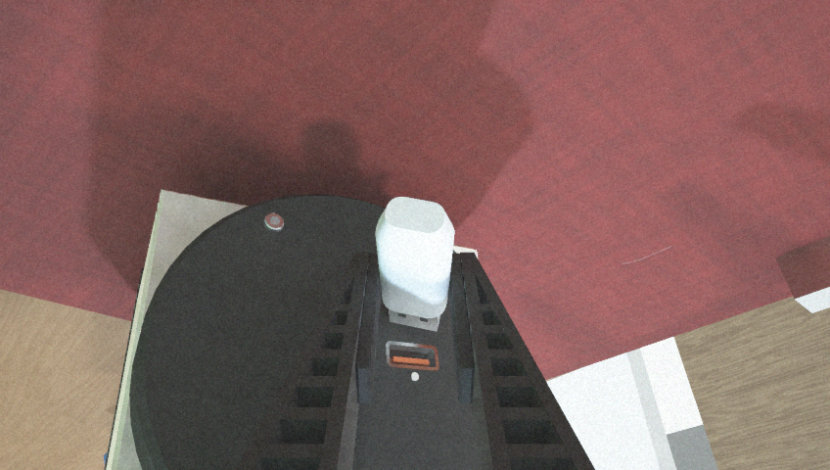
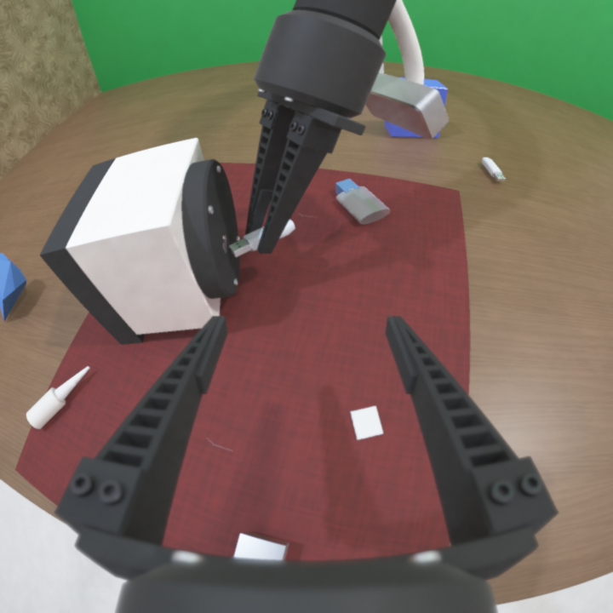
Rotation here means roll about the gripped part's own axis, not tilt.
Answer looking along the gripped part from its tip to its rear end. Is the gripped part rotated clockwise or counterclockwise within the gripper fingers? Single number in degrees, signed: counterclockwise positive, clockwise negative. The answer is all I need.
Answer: +13
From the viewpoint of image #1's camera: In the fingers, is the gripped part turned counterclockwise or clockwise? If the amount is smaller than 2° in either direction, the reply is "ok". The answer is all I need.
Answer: clockwise
